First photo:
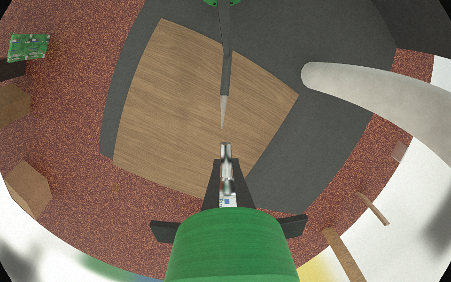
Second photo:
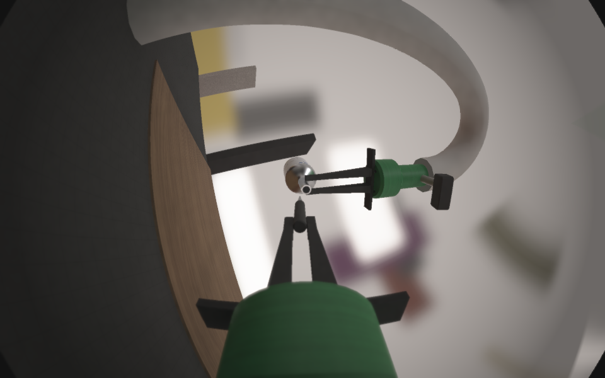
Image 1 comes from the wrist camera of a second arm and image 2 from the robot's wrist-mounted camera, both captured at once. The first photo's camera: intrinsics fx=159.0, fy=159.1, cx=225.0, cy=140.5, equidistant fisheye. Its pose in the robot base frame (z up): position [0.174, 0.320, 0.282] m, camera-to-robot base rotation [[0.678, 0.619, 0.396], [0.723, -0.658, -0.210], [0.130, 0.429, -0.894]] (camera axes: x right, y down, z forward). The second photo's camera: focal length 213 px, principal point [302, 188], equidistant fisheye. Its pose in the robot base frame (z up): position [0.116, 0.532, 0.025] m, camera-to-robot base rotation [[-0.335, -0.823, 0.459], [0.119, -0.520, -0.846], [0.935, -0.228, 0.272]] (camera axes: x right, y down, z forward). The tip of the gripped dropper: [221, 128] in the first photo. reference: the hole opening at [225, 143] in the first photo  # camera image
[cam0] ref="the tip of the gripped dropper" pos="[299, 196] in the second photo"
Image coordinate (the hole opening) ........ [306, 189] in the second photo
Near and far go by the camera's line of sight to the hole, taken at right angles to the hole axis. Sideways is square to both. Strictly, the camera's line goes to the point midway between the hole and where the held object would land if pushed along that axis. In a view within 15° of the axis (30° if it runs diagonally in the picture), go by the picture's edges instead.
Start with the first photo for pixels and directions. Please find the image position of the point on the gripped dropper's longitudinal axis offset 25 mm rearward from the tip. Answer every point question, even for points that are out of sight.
[223, 108]
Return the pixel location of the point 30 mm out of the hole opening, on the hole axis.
[224, 118]
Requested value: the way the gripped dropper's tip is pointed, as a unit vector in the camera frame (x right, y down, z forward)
[-0.08, 0.99, 0.13]
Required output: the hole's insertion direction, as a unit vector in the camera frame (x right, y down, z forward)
[0.04, 0.97, 0.24]
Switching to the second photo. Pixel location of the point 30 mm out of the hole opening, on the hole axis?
[309, 196]
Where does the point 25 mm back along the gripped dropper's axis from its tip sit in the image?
[299, 201]
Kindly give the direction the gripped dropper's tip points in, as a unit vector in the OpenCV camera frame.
[-0.01, -0.19, 0.98]
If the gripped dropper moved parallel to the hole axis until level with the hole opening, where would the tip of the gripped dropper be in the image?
[298, 192]
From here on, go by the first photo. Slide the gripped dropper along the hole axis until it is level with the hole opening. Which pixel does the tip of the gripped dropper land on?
[222, 141]
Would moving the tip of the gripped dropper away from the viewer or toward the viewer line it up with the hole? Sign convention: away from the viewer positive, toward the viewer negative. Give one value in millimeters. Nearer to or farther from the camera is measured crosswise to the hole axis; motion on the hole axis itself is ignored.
-11.2
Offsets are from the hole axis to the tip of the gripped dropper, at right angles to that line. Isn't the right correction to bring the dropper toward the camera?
Yes
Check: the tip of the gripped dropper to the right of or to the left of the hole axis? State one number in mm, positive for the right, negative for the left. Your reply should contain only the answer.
-3.9
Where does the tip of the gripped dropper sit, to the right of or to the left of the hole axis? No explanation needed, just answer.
Left
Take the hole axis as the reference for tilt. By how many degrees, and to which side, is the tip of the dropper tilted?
7.1° to the left
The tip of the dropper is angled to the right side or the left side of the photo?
It is angled to the left side.
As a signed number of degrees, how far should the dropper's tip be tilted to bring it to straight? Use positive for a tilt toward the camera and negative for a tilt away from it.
-6.6°
